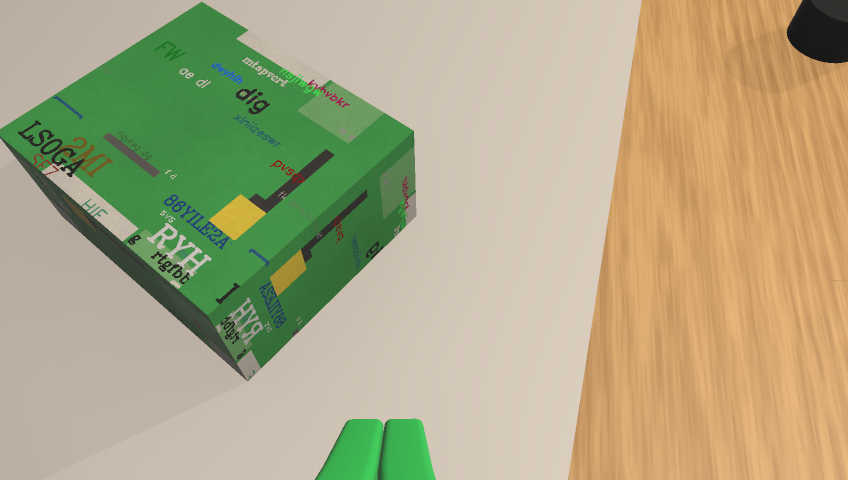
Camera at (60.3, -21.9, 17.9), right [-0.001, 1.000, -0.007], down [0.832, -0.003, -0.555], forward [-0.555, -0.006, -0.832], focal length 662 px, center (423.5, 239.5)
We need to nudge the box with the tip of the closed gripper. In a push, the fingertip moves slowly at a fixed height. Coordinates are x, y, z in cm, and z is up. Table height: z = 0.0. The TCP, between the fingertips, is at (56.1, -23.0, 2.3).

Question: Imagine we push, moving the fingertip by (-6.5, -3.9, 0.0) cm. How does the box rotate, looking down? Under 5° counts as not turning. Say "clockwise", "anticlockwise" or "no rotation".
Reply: no rotation

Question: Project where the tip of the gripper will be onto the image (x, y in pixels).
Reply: (255, 231)

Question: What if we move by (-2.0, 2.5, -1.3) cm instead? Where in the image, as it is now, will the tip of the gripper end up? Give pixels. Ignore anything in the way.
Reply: (484, 399)
